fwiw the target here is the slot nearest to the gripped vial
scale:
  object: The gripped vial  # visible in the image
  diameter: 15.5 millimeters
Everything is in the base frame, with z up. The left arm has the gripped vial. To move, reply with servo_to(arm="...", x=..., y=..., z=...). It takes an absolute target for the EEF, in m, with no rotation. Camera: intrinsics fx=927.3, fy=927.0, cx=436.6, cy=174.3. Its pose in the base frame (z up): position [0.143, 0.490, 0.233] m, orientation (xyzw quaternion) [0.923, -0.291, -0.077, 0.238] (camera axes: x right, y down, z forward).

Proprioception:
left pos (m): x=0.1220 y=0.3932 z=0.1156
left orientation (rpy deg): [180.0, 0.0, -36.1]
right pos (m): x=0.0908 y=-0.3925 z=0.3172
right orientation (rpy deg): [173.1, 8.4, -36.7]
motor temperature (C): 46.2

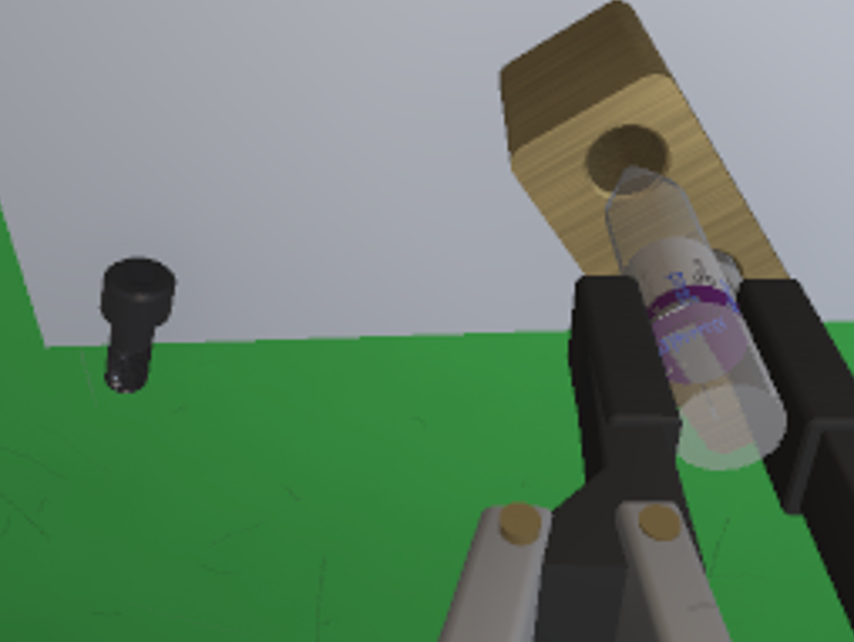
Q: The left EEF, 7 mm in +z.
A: servo_to(arm="left", x=0.1220, y=0.3932, z=0.1226)
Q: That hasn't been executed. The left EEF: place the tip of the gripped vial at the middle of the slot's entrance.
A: servo_to(arm="left", x=0.1215, y=0.3921, z=0.1088)
